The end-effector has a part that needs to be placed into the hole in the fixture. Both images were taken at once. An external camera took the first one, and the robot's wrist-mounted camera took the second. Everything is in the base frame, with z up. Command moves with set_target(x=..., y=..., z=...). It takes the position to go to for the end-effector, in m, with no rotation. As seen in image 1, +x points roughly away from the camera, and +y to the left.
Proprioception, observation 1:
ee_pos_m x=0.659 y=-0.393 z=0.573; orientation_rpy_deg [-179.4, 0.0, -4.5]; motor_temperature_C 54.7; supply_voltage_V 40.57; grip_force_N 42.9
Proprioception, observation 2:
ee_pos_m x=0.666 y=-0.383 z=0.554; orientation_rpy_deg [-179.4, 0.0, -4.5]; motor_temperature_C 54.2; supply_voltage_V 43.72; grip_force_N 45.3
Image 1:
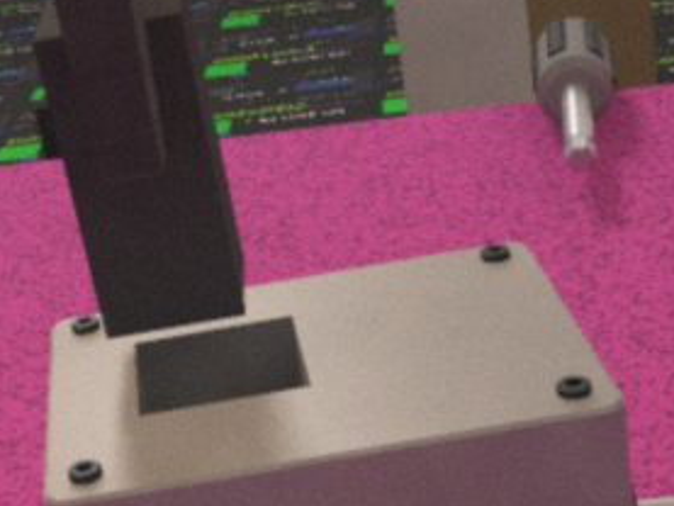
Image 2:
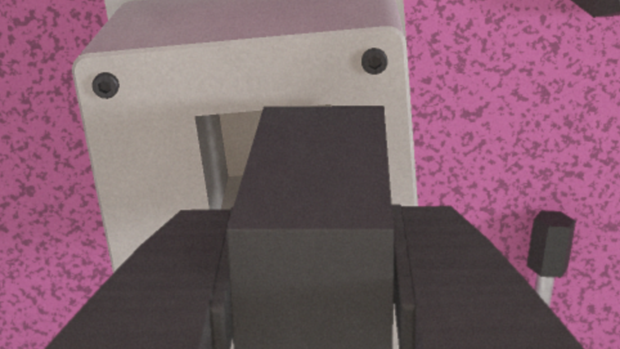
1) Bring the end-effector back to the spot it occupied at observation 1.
set_target(x=0.659, y=-0.393, z=0.573)
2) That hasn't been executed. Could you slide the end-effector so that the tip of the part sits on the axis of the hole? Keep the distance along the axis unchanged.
set_target(x=0.656, y=-0.387, z=0.554)
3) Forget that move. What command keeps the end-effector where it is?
set_target(x=0.666, y=-0.383, z=0.554)
